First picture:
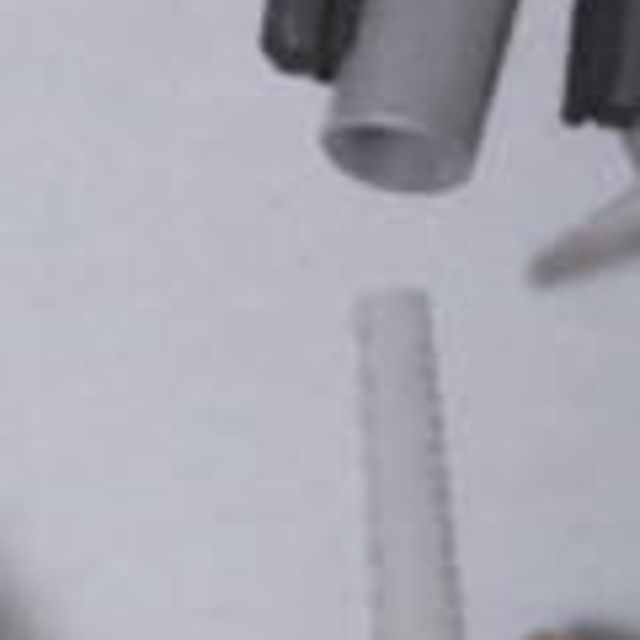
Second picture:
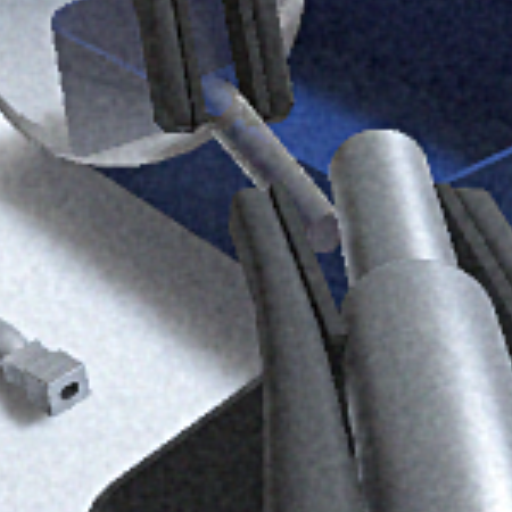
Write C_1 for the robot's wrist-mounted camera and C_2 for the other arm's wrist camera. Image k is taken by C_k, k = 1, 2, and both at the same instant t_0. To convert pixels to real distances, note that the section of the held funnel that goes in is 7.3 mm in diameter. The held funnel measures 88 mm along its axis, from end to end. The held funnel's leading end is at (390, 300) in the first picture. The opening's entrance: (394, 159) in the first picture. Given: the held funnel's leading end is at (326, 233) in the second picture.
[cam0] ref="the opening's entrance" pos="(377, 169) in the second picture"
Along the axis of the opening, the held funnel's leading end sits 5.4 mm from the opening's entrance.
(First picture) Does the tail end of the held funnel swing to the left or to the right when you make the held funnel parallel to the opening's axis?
Left

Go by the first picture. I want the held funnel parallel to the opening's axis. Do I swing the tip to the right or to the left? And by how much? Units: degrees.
Right, 19°

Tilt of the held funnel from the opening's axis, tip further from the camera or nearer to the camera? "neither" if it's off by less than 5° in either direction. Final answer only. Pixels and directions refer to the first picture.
neither

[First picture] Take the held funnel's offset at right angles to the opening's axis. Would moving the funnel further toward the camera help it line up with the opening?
Yes

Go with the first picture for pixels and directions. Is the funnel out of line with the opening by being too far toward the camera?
No

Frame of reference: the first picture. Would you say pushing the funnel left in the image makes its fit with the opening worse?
No

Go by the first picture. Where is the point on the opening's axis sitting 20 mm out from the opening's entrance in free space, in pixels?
(325, 396)

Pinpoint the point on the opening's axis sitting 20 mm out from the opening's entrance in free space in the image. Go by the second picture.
(360, 98)

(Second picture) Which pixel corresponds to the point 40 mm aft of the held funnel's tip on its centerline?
(218, 104)

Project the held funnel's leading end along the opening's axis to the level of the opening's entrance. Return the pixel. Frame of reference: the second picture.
(330, 255)

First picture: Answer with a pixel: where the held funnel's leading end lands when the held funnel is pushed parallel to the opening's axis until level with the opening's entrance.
(407, 240)

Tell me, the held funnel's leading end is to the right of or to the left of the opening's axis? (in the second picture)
Left
